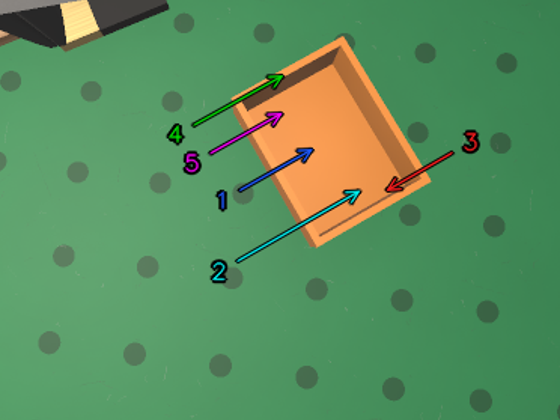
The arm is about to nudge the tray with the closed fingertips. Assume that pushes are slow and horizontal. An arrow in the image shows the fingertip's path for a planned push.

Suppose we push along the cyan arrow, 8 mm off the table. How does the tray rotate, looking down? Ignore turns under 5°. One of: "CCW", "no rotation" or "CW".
CCW
